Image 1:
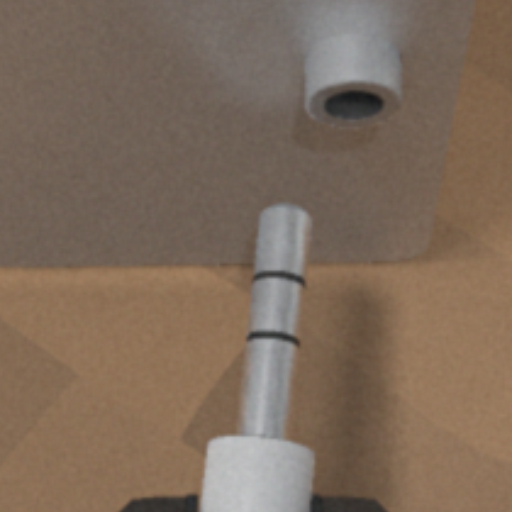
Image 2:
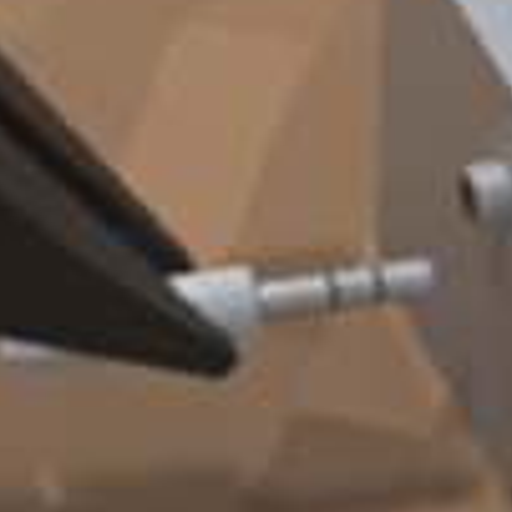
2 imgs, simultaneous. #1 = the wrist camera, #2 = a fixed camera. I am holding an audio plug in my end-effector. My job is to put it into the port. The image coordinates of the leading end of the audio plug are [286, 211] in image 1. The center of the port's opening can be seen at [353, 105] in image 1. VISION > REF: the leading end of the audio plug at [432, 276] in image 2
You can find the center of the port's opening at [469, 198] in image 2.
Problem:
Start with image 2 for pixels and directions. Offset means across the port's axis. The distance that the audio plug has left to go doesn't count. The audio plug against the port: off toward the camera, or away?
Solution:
away

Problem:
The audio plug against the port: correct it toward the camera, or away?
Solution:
toward the camera

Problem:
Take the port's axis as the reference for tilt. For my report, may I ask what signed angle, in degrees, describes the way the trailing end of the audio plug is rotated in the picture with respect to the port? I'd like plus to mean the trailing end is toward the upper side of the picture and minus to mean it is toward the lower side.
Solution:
+3.0°

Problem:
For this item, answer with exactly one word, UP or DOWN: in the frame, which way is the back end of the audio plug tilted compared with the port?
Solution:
UP
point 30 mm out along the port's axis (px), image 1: [360, 369]
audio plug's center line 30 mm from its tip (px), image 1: [261, 450]
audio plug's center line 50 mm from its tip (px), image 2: [128, 323]
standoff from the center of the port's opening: 2.6 mm
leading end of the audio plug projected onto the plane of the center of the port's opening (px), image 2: [447, 273]
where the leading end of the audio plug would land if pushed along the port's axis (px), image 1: [286, 192]

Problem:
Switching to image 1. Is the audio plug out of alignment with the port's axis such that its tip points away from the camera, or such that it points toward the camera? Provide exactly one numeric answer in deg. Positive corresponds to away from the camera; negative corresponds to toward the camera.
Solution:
-1.3
